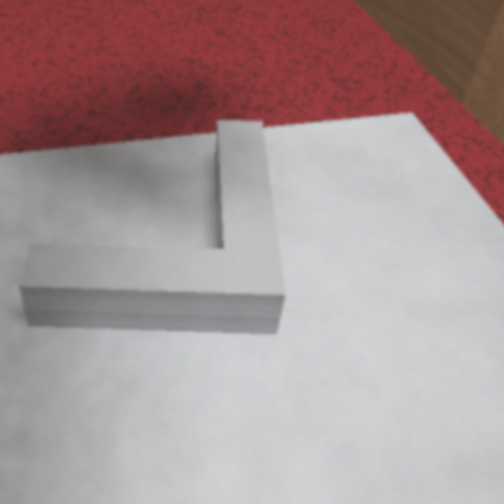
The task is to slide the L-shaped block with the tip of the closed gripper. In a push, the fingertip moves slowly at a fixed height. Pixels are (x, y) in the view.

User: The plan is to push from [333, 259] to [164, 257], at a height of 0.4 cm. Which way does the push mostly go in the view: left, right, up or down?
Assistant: left

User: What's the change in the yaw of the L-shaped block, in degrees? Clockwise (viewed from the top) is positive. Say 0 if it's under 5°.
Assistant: 0
